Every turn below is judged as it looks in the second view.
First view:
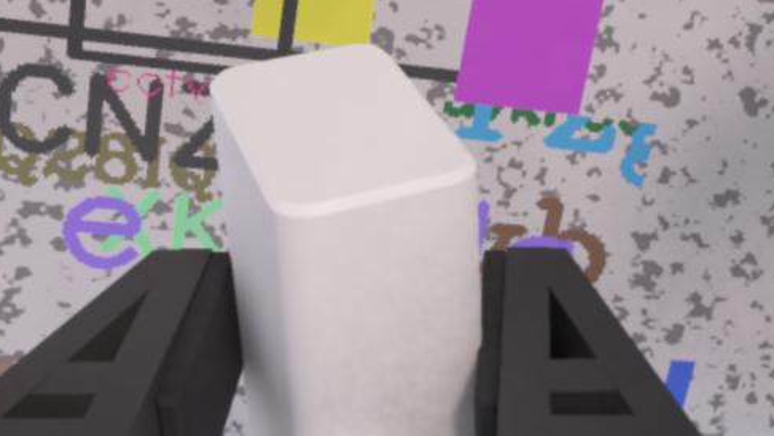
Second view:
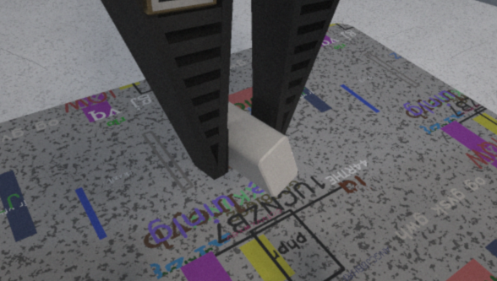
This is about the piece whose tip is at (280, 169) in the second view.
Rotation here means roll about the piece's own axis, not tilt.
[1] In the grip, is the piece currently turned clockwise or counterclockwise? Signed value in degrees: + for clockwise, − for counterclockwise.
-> -24.4

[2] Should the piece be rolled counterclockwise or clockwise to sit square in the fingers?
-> clockwise

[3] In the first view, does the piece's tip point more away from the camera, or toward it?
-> toward
